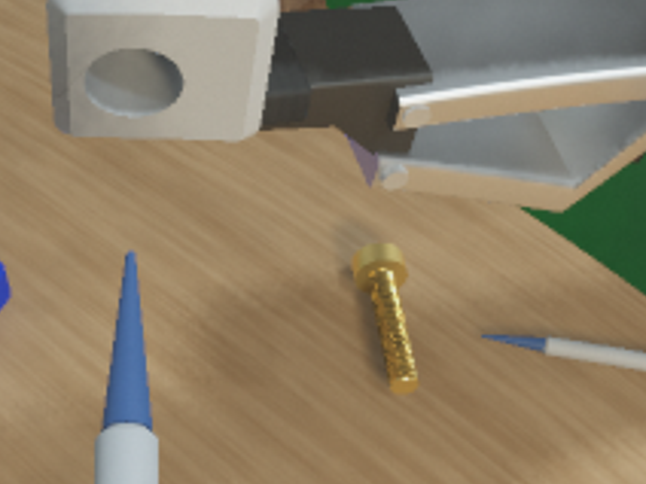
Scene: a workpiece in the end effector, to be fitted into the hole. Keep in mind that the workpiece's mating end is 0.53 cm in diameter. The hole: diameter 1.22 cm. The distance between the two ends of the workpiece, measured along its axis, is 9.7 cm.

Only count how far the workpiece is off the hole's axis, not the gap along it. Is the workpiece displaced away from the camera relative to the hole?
Yes
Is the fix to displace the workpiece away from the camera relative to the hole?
No
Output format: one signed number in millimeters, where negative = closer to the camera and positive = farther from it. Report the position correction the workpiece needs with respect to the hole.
-2.6
